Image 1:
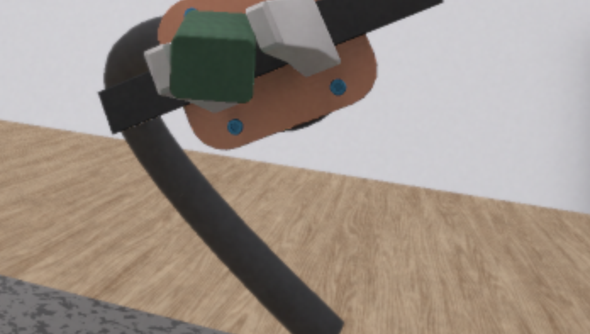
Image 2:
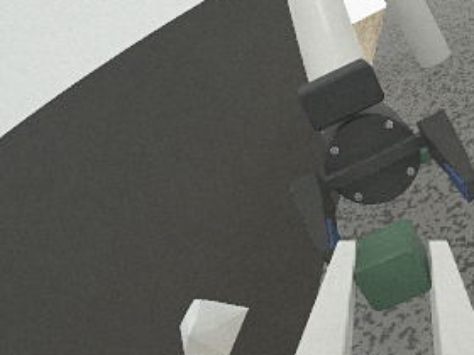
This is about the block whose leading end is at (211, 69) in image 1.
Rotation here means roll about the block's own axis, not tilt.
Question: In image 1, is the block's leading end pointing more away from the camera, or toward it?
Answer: toward

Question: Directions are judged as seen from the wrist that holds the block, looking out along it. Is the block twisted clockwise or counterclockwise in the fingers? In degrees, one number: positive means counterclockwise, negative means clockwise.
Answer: +27

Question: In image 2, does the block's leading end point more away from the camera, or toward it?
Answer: away

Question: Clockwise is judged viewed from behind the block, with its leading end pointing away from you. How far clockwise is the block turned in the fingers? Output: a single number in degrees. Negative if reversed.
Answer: -27

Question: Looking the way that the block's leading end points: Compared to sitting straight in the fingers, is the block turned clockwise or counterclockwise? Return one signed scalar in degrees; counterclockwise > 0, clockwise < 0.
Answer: +27
